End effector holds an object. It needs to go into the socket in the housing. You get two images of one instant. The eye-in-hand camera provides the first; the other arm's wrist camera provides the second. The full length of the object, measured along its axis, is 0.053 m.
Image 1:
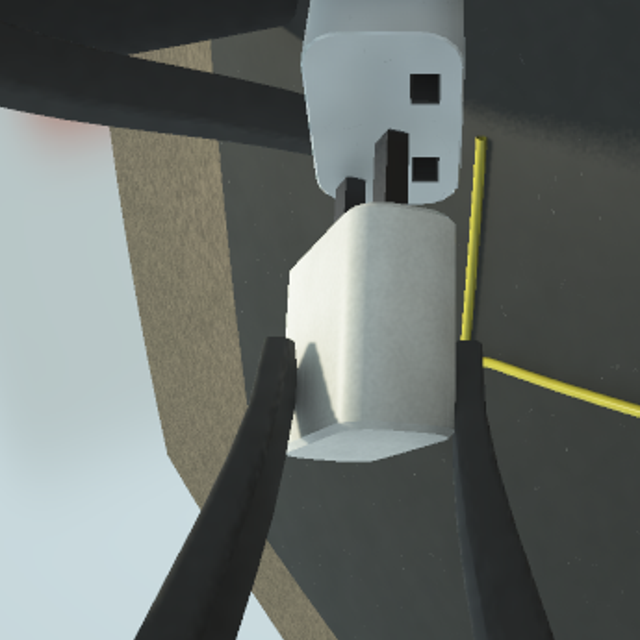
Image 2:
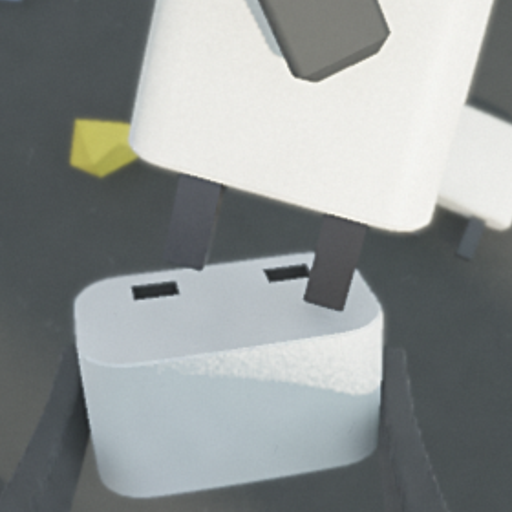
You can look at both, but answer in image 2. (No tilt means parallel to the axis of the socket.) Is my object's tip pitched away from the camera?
No.
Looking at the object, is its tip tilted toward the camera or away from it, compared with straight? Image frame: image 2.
toward
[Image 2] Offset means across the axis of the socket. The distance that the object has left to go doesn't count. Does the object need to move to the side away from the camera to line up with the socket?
Yes
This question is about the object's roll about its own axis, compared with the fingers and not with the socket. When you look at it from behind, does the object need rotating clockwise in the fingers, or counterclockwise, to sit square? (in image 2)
counterclockwise
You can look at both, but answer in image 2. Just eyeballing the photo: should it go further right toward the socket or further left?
It should go further left.
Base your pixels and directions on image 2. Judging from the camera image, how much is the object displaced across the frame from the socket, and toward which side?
5.0 mm toward the right
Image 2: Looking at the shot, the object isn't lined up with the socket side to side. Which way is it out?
Right
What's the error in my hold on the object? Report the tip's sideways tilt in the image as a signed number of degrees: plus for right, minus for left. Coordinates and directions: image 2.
-15°
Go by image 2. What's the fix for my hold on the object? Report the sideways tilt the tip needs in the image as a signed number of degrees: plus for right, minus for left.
15°
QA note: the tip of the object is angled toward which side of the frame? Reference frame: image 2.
Left
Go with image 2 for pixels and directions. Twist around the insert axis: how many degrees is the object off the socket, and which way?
23°, clockwise
